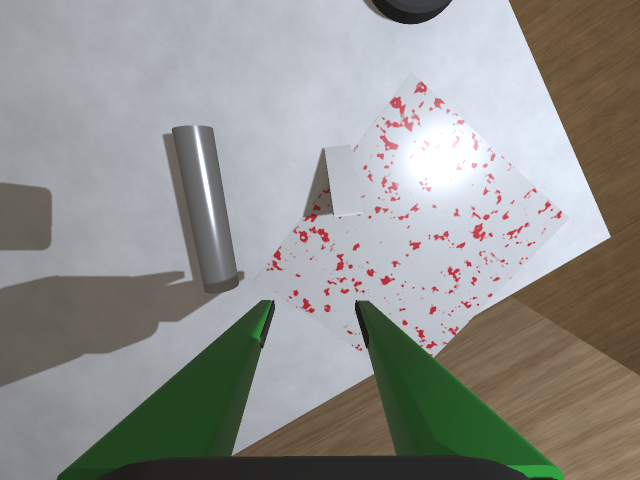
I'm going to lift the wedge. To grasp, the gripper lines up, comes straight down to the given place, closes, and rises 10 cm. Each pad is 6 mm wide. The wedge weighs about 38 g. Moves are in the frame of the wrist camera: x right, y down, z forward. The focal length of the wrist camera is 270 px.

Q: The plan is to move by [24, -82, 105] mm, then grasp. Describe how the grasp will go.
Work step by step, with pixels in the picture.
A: Open fingertips: [318, 191] and [365, 192]
Their height above the table: 25 mm
Way in: clear.
The fingers overlap it by 12 mm from their tips.
Width at the pads: 26 mm
Once gripped, the pads press on it about 5° from head-on.
Weight: about 38 g
Center of mass: [342, 188], 3 mm horizontally from the middle of where it's gripped
The pads can hold that.
Answer: It's held firmly, and lifts cleanly.
